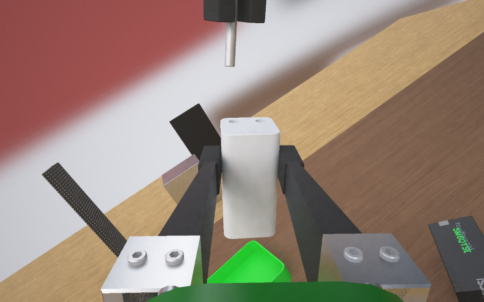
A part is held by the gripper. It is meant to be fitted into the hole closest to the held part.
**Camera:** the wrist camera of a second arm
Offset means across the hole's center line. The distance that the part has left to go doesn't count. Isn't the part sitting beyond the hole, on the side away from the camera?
No

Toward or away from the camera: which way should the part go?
Away from the camera

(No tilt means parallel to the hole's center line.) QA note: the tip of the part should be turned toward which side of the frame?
Right

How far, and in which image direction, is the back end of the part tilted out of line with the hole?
4° to the right

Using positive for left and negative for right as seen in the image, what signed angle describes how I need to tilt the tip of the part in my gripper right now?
-4°

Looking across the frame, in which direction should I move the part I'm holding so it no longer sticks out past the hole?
To the right.
